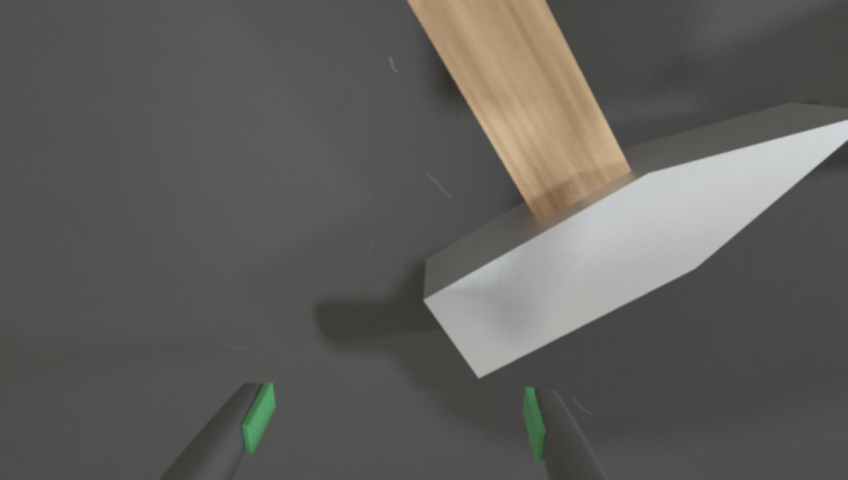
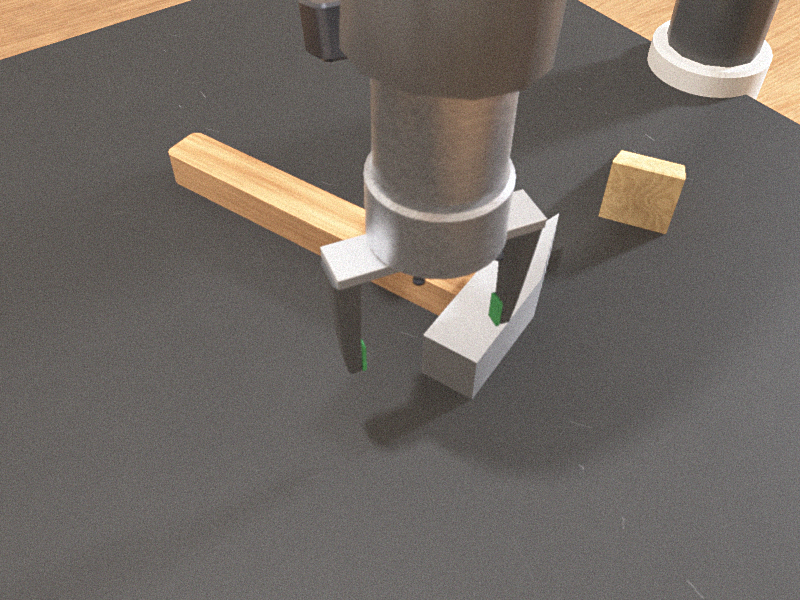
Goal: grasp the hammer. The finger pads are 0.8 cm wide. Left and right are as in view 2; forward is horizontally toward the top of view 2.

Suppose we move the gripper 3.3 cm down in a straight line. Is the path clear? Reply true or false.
false
